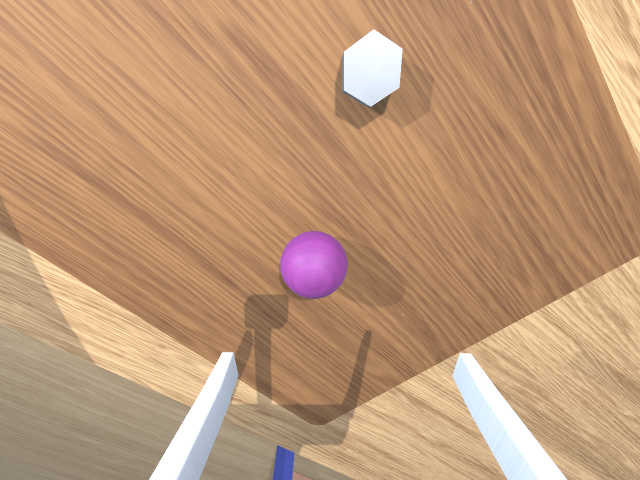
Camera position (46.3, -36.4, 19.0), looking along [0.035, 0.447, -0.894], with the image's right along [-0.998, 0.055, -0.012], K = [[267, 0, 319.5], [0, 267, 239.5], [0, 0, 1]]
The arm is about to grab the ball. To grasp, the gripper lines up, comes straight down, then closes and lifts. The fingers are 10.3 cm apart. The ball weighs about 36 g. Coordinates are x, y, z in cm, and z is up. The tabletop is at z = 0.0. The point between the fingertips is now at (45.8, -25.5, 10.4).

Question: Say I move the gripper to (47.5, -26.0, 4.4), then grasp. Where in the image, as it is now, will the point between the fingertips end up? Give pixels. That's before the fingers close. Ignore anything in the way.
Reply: (312, 281)

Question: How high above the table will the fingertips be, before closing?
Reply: 4.4 cm

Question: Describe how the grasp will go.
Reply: It slips out of the fingers as they lift.

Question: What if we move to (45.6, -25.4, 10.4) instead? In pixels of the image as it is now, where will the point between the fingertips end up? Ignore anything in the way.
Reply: (349, 365)

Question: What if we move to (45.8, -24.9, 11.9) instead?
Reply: (347, 402)
